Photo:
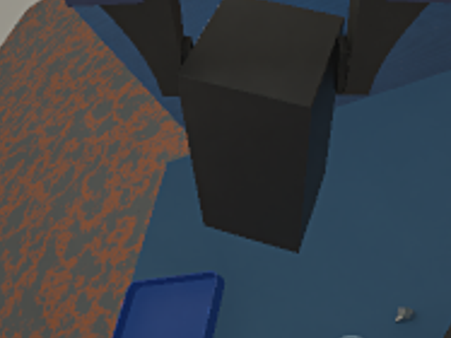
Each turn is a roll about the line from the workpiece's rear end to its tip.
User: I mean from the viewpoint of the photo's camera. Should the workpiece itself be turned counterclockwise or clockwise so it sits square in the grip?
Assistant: counterclockwise
